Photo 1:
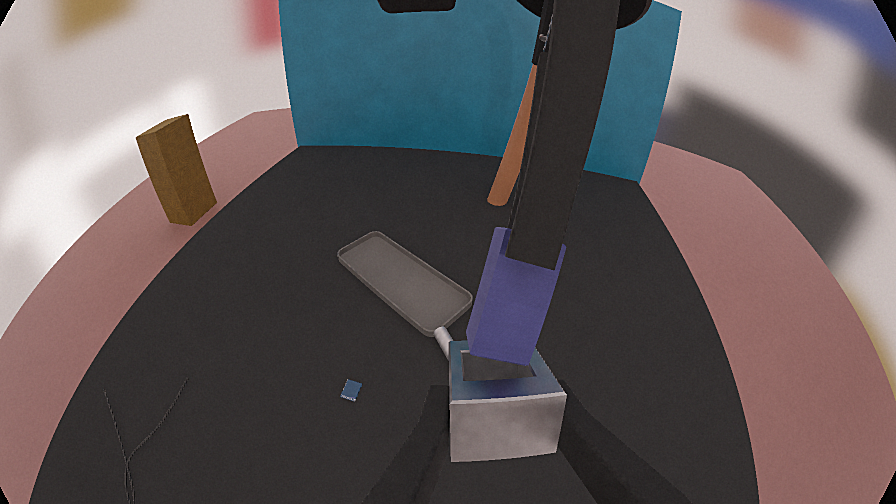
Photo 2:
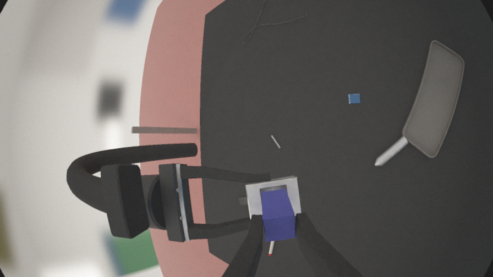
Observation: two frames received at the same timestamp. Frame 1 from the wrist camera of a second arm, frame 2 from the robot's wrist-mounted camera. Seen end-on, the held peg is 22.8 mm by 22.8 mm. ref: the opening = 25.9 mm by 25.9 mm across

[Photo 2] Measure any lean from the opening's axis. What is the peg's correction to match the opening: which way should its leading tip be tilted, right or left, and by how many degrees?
Right, 3 degrees
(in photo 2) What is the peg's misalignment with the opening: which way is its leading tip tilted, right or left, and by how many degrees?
Left, 3 degrees
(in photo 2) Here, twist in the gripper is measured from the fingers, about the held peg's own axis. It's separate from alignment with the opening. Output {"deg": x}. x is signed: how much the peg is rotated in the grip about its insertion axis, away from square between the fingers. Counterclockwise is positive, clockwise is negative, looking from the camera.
{"deg": 9}
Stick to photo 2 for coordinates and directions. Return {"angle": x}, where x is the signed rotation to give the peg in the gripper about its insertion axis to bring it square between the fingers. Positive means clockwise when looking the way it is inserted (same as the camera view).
{"angle": 9}
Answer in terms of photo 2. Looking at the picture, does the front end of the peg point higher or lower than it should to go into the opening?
higher
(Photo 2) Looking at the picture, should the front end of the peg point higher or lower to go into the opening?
lower
